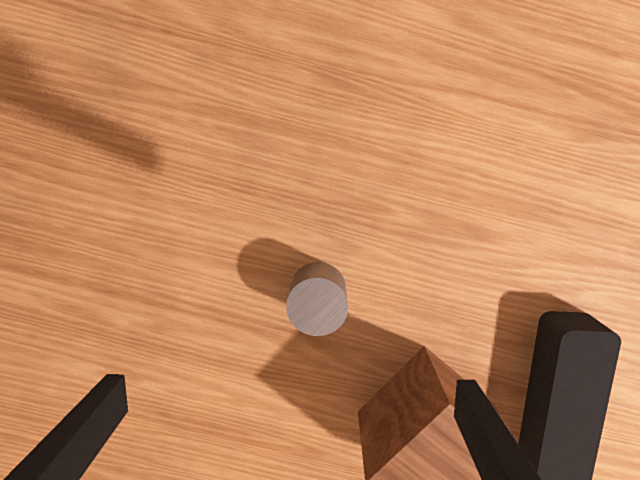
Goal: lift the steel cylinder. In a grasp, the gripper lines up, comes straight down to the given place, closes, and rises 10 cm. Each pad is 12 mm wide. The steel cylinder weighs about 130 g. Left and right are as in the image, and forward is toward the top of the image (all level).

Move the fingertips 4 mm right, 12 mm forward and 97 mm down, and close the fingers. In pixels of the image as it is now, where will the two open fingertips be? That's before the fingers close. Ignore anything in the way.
(219, 259) and (411, 261)

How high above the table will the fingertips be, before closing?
13 mm

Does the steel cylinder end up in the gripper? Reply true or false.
false

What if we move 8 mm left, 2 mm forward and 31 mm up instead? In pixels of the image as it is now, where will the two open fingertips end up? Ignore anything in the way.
(28, 466) and (459, 474)

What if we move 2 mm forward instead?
(125, 386) and (455, 392)
